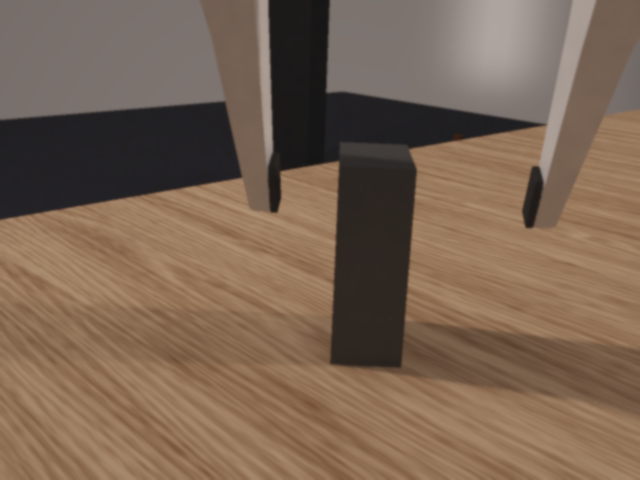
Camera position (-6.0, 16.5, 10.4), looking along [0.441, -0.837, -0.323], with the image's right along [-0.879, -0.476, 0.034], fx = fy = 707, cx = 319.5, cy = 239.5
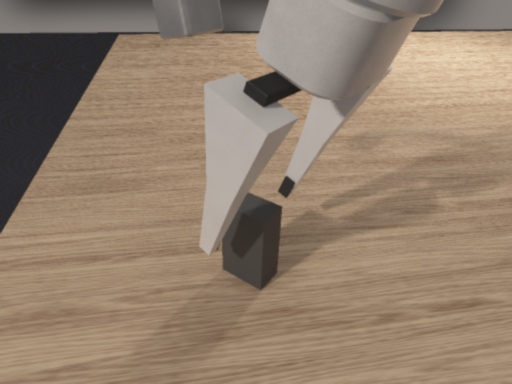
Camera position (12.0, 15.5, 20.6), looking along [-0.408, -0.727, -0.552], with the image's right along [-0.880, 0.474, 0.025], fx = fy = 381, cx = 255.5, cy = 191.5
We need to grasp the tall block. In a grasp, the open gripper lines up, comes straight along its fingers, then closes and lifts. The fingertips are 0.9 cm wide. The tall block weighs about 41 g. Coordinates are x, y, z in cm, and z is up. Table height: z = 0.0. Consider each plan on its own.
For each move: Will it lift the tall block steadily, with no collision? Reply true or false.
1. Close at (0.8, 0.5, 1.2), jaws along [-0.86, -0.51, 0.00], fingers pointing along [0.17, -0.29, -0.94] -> false
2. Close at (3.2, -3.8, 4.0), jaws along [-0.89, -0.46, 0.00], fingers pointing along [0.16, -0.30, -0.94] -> true
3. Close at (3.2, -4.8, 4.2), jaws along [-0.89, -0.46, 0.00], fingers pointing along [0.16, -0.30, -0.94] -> true
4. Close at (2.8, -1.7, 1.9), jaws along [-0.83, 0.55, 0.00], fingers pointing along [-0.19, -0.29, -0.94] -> false
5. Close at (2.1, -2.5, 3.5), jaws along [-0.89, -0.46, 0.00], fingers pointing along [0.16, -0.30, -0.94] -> true
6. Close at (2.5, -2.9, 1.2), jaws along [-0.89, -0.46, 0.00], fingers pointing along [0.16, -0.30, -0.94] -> true
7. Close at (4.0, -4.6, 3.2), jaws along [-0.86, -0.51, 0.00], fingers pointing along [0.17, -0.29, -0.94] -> true
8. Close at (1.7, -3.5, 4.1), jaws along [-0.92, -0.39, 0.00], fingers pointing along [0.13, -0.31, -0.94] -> true
